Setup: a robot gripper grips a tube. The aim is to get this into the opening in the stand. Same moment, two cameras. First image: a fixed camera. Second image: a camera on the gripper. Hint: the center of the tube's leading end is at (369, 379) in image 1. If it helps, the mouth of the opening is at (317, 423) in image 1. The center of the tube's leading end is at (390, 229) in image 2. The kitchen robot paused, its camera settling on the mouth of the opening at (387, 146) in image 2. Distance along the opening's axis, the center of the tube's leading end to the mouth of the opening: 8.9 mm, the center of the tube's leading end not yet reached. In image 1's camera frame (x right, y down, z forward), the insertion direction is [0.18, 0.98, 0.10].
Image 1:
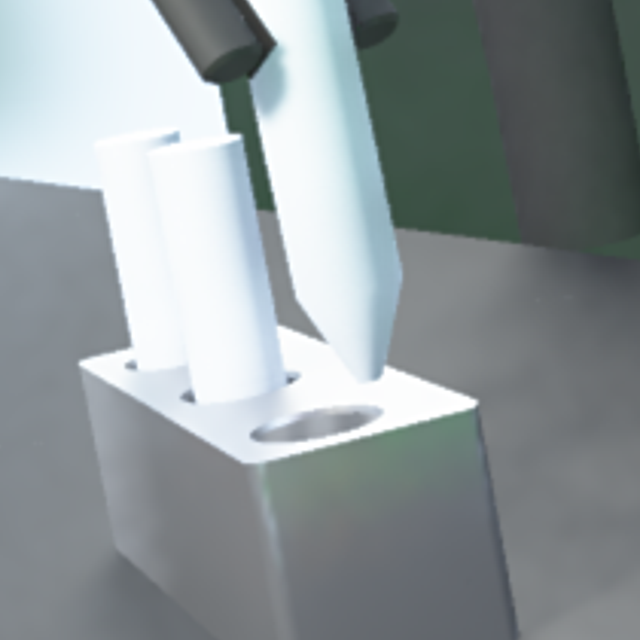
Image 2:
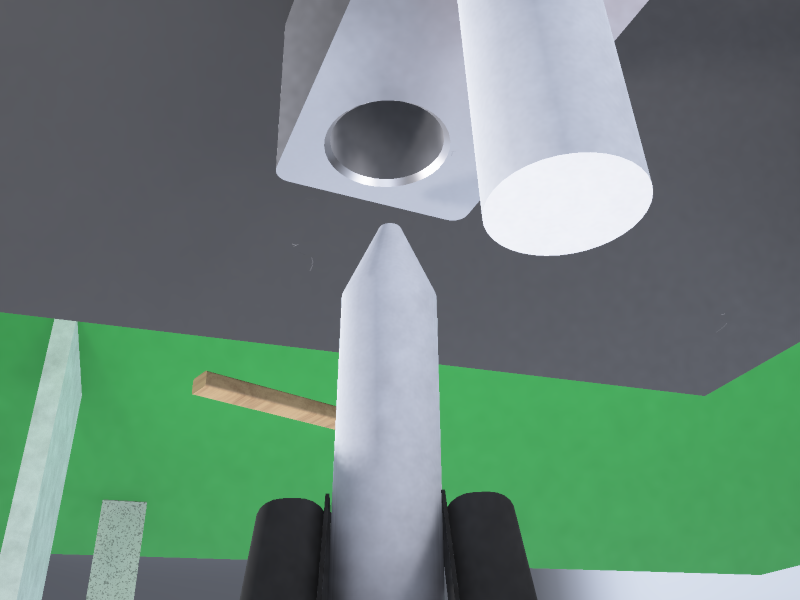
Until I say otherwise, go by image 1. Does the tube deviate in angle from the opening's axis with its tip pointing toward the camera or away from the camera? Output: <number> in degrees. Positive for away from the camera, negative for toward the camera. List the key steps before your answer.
If it were straight, the tube would be seen about 78° from end-on
It's seen about 77° from end-on
Its back end leans 78 - 77 = 1° toward the camera, so its tip points away from the camera
Final answer: 1
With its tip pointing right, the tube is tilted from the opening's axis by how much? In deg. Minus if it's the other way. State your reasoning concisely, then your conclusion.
Tip at (369, 379)
50 mm back along its center line: (311, 108)
If it were straight, that would be at (319, 106)
The difference has a component of 8.2 px left
At about 5.66 px/mm, that's 8.2 / 5.66 = 1.4 mm
Its back end leans asin(1.4 / 50) = 2° that way, so its tip points right
Final answer: 2
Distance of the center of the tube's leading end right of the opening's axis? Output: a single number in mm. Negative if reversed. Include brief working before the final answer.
Tip at (369, 379), opening at (317, 423)
Gap along the axis ≈ 8.9 mm
Pushed straight in, it lands at (378, 427)
Its miss has a component of 59.3 px right
Scale that way ≈ 5.48 px/mm
Offset = 59.3 / 5.48 = 10.8 mm
Final answer: 10.8
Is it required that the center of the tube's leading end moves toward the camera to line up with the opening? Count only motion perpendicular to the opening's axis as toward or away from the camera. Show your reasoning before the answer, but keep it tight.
Image 1: tip at (369, 379), opening at (317, 423)
Image 2: tip at (390, 229), opening at (387, 146)
Let g be the gap along the axis, d the offset away from image 1's camera, and s the offset to the right in image 1
s ≈ 10.8 mm
In image 1 it looks 5.9 mm out along the axis: 0.98 g + 0.22 d = 5.9
In image 2 it looks 17.5 mm out along the axis: 0.74 g - 0.5 d + 0.45 s = 17.5
Solving: g = 8.8 mm, d = -12.3 mm
Final answer: no
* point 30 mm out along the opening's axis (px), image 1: (287, 265)
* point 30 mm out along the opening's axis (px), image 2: (391, 271)
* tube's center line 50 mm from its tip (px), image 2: (387, 453)
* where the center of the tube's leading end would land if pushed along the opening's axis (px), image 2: (388, 197)
